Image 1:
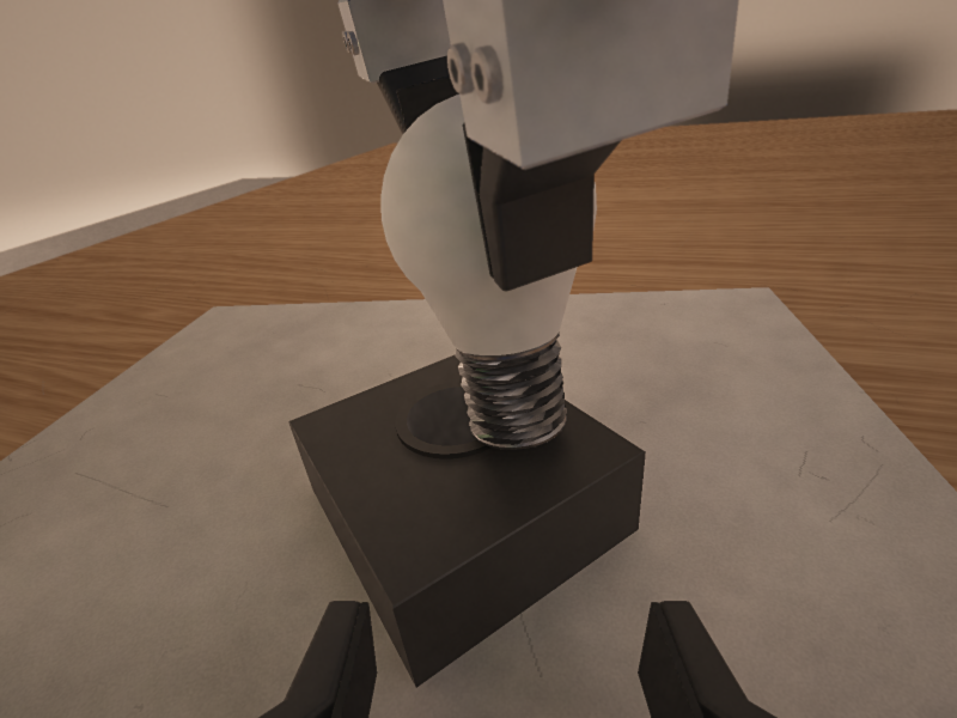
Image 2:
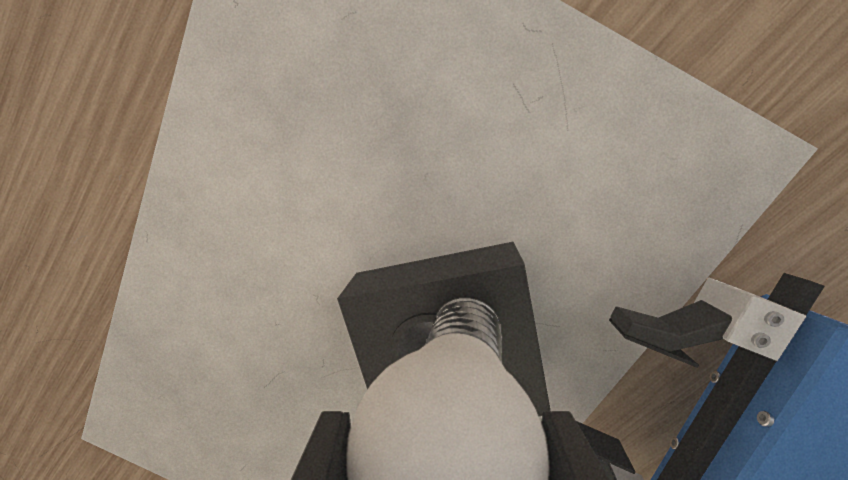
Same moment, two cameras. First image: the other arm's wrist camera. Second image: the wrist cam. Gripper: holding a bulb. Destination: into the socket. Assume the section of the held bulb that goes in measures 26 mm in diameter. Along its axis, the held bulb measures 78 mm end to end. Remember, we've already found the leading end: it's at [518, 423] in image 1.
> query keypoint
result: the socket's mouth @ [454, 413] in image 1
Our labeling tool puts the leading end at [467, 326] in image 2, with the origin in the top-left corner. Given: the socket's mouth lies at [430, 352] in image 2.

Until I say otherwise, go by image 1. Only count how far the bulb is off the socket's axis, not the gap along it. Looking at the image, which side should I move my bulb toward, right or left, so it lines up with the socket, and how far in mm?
Left, 16.8 mm
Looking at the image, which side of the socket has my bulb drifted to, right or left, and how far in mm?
Right, 16.8 mm
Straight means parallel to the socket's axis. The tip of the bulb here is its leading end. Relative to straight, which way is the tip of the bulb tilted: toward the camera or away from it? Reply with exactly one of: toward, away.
toward
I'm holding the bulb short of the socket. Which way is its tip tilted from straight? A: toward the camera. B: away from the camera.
A
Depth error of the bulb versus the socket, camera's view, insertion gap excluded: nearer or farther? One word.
nearer
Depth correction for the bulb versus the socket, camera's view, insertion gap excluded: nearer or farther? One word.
farther
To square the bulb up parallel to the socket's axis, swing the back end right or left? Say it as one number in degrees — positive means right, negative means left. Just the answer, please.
3
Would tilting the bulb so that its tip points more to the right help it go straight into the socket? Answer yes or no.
no
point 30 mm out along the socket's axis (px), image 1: [440, 317]
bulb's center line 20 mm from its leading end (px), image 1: [508, 354]
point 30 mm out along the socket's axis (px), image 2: [423, 407]
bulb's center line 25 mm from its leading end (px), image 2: [460, 367]
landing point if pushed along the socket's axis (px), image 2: [467, 324]
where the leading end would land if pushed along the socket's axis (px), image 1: [518, 428]
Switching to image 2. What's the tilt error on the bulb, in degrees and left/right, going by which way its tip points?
7° right
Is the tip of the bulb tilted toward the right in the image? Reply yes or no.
yes
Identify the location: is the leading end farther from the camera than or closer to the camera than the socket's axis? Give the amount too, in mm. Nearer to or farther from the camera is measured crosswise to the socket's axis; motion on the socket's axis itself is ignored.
13.8 mm closer
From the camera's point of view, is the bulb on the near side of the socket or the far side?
The near side.
